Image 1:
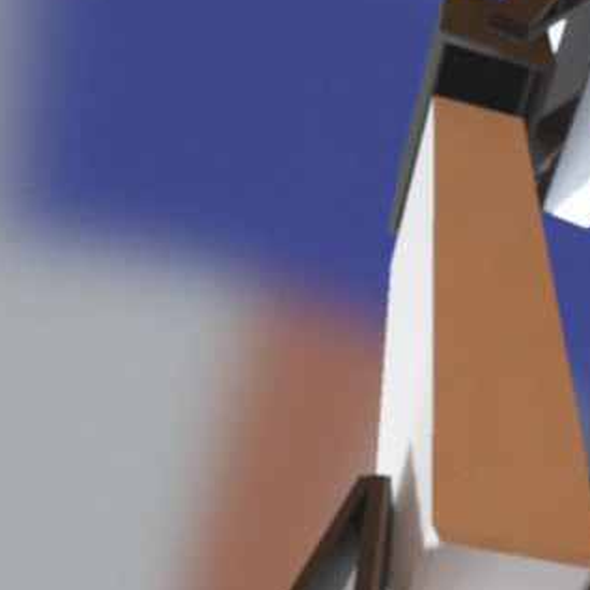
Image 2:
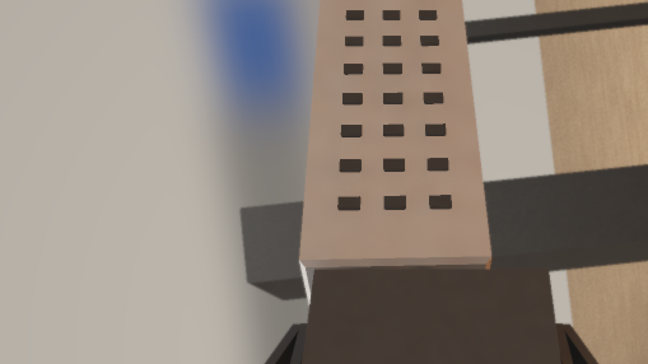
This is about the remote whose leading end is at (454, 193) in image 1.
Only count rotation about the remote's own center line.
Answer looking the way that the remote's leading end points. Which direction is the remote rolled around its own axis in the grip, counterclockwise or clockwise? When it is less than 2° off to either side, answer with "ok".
Clockwise
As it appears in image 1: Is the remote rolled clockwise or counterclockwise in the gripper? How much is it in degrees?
Clockwise, 15.2°
